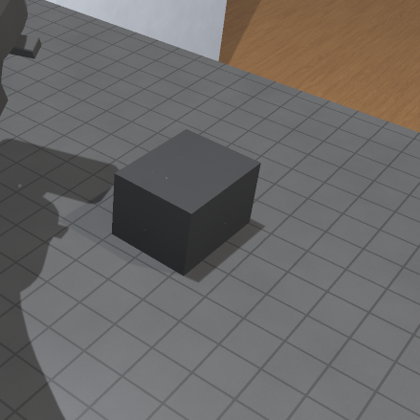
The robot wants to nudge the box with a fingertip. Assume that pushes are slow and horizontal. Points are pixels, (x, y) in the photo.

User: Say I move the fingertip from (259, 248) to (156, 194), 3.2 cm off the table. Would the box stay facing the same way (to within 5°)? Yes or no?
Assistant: No
